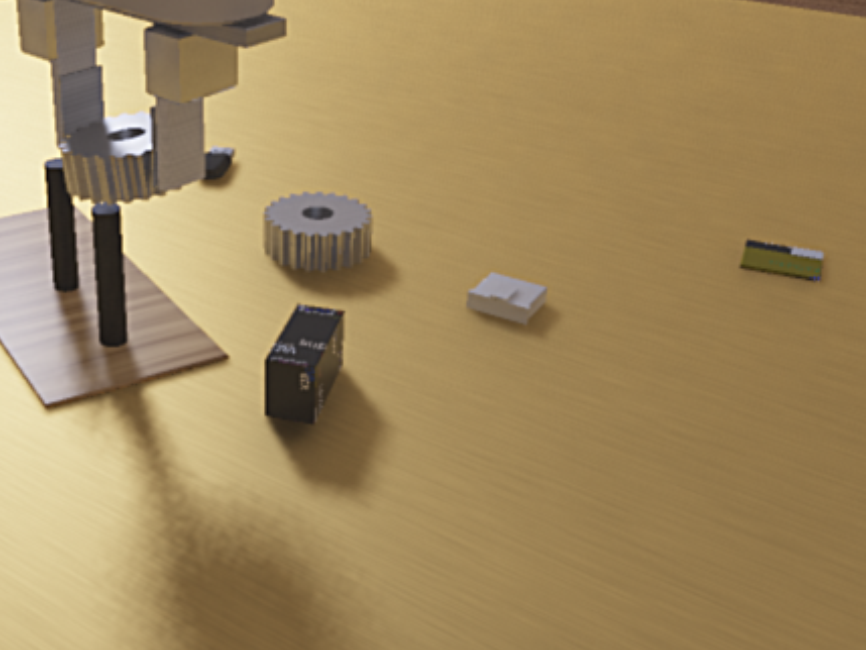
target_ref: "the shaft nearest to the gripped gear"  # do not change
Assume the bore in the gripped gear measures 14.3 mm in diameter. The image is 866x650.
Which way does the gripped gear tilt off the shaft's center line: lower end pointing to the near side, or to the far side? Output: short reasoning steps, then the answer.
If it were straight, the gripped gear would be seen about 68° from end-on
It's seen about 70° from end-on
Its top leans 70 - 68 = 2° to the far side, so its lower end points to the near side
Answer: near side
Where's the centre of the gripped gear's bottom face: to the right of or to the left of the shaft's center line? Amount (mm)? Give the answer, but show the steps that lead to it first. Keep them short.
Lower end at [133, 178], shaft at [106, 208]
Gap along the axis ≈ 12.6 mm
Pushed straight on, it lands at [135, 211]
Its miss has a component of 29.2 px right
Scale that way ≈ 2.78 px/mm
Offset = 29.2 / 2.78 = 10.5 mm
Answer: right, 10.5 mm
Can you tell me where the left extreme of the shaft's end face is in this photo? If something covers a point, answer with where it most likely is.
[90, 208]
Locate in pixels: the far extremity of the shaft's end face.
[105, 202]
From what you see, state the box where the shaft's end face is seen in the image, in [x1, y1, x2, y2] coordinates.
[90, 202, 121, 214]
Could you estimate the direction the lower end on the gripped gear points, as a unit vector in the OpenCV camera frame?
[0.13, 0.91, 0.40]
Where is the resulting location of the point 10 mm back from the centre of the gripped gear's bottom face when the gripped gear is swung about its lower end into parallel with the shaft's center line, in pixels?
[132, 152]
